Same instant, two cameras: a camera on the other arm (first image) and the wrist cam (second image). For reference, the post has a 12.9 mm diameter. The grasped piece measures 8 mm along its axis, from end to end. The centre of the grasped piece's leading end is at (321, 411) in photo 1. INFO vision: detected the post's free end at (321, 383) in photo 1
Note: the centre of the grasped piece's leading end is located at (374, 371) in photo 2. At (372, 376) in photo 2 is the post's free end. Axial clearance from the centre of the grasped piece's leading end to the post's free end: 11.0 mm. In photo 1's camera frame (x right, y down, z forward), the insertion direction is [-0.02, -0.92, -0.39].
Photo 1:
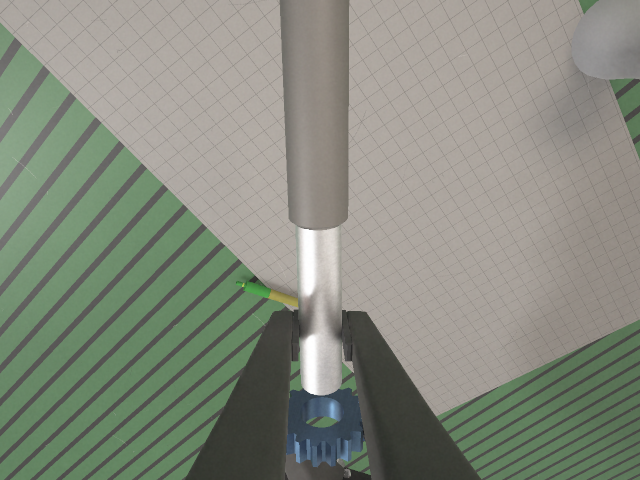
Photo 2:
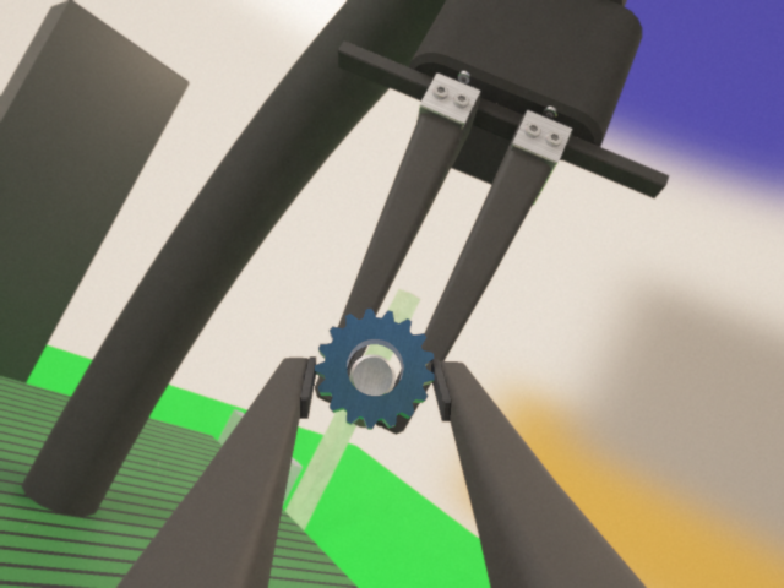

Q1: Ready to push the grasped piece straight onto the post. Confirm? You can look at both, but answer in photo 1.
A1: Yes. It's lined up and straight, so guide it straight on.

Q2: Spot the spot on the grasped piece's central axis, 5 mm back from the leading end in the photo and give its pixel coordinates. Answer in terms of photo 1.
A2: (322, 423)

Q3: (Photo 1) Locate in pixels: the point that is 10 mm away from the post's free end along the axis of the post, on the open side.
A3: (321, 409)

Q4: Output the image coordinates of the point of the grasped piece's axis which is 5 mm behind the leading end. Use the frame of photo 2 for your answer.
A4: (374, 368)

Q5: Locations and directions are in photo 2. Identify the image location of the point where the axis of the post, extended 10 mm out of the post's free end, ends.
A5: (374, 371)

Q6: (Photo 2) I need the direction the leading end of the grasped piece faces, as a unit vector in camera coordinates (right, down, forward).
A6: [-0.06, 0.25, 0.97]

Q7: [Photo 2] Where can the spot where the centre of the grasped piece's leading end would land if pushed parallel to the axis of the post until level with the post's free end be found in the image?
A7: (372, 376)

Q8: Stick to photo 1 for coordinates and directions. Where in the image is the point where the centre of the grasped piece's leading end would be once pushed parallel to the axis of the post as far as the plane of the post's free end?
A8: (321, 383)
